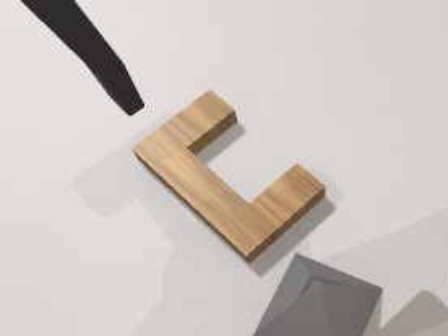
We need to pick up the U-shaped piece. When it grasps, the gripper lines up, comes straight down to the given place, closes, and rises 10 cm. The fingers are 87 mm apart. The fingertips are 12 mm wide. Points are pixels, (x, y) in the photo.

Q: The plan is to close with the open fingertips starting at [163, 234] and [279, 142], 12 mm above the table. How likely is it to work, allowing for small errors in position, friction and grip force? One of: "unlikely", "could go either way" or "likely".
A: could go either way
